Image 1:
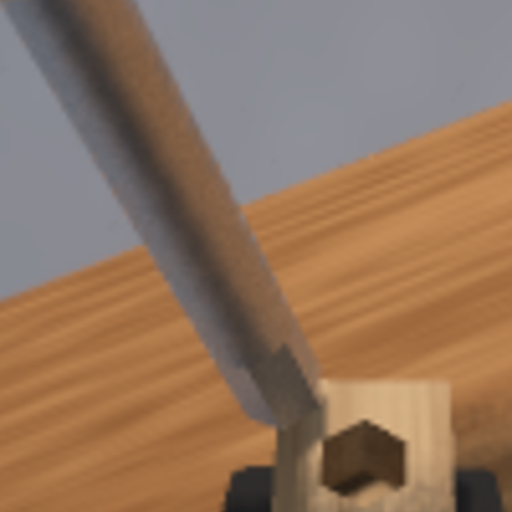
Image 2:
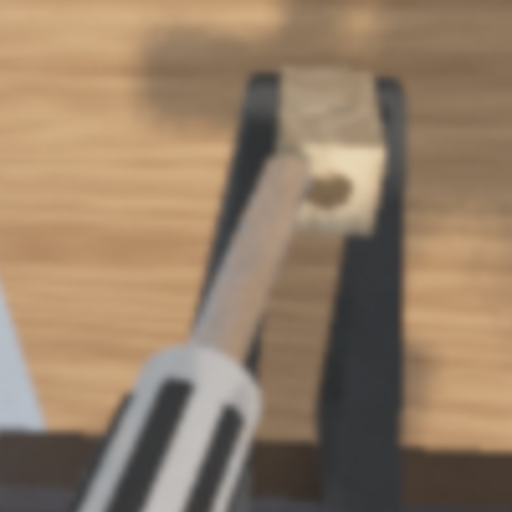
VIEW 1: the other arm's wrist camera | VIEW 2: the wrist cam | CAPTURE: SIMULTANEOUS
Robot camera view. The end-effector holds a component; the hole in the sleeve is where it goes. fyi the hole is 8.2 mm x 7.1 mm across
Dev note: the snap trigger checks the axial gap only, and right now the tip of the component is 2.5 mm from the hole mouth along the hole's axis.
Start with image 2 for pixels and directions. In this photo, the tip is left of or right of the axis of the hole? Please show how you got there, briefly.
Tip at [290, 171], hole at [329, 190]
Gap along the axis ≈ 2.5 mm
Pushed straight in, it lands at [289, 162]
Its miss has a component of 36.8 px left
Scale that way ≈ 6.64 px/mm
Offset = 36.8 / 6.64 = 5.5 mm
Answer: Left
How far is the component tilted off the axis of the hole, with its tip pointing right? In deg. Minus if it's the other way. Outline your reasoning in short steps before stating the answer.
Tip at [290, 171]
50 mm back along its center line: [204, 381]
If it were straight, that would be at [308, 400]
The difference has a component of 101.9 px left
At about 8.15 px/mm, that's 101.9 / 8.15 = 12.5 mm
Its rear end leans asin(12.5 / 50) = 14° that way, so its tip points right
Answer: 14
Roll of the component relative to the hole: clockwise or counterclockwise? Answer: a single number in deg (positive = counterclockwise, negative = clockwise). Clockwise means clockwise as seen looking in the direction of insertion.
0
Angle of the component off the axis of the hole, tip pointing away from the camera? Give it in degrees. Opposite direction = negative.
4
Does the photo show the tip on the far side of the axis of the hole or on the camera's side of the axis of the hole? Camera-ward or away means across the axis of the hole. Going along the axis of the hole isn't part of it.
Camera's side
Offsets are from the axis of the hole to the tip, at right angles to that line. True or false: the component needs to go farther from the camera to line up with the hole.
True
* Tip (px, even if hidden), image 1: [285, 395]
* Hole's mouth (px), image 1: [363, 462]
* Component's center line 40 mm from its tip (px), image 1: [101, 60]
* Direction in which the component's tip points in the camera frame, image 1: [0.23, 0.67, 0.71]
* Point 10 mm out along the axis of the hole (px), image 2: [333, 229]
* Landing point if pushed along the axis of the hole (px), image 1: [286, 411]
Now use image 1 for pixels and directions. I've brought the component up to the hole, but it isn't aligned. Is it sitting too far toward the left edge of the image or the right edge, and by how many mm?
The left edge, 6.3 mm
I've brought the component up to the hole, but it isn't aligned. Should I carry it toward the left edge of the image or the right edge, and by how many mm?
The right edge, 6.3 mm
